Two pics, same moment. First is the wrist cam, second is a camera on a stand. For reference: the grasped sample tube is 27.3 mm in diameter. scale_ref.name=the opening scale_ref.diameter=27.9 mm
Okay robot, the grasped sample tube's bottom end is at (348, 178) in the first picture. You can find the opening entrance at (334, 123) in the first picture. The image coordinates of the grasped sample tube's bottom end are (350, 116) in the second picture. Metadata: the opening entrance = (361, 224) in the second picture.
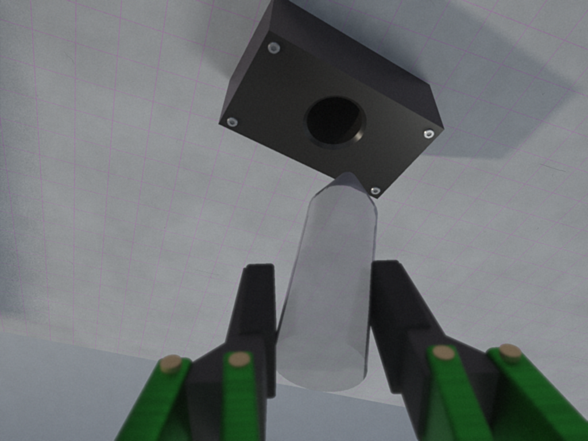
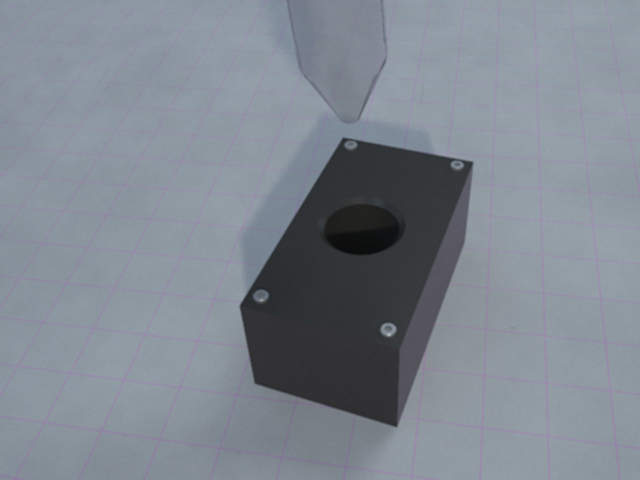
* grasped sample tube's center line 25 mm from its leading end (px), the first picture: (342, 214)
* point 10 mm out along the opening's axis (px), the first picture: (335, 135)
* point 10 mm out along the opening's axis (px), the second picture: (361, 204)
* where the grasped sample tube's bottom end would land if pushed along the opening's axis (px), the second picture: (353, 217)
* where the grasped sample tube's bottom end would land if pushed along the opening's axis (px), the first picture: (343, 120)
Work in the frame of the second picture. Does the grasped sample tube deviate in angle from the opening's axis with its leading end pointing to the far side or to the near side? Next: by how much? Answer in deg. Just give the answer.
9° to the far side
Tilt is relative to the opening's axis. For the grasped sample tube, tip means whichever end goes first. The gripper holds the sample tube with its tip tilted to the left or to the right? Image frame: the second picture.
The tip is tilted to the right.
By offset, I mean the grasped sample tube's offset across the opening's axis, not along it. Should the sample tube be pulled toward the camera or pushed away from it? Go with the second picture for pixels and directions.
pulled
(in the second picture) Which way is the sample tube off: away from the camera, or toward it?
away
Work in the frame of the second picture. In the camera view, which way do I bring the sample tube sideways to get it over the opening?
To the right
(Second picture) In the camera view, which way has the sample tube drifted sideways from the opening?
To the left
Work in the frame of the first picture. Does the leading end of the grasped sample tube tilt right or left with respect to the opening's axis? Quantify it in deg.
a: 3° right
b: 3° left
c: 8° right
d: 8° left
c
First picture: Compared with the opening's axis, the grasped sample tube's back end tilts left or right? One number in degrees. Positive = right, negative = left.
-8
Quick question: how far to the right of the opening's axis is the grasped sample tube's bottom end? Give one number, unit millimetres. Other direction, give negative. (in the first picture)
5
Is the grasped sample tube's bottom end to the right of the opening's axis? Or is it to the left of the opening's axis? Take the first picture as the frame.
right
